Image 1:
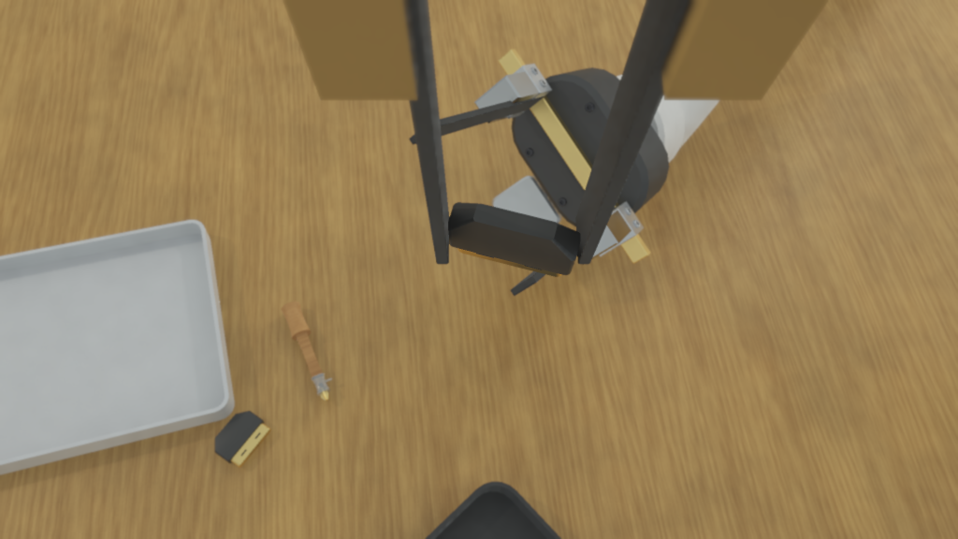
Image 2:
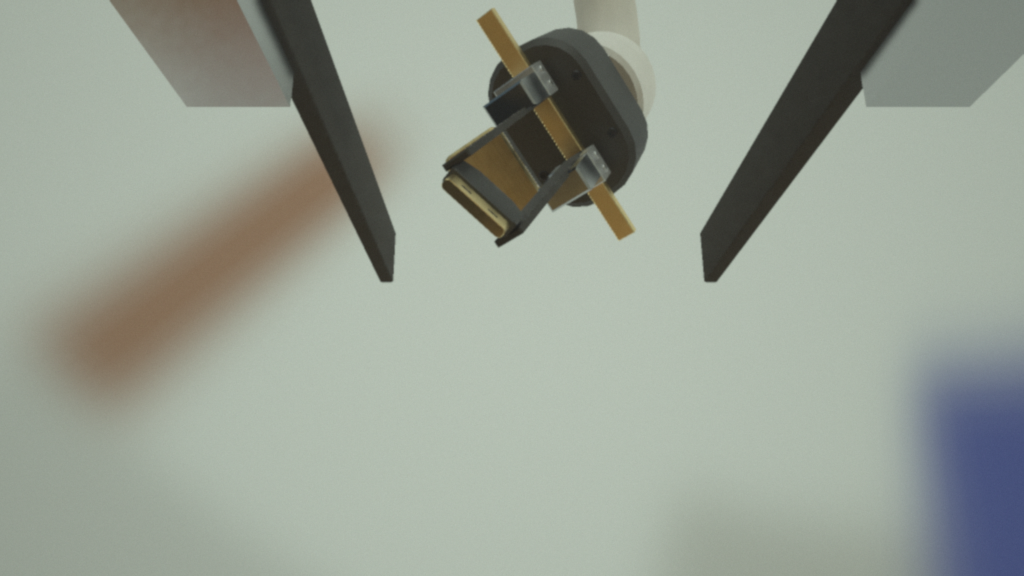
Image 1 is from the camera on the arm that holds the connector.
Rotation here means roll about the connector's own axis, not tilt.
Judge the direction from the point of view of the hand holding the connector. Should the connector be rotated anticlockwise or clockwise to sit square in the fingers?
anticlockwise
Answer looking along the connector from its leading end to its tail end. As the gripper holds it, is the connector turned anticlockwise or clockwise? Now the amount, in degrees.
15° anticlockwise
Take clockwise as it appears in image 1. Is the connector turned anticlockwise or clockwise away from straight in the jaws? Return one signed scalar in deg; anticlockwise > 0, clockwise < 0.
-15
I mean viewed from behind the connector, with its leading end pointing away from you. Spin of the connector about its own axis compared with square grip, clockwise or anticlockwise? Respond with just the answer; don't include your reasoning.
clockwise
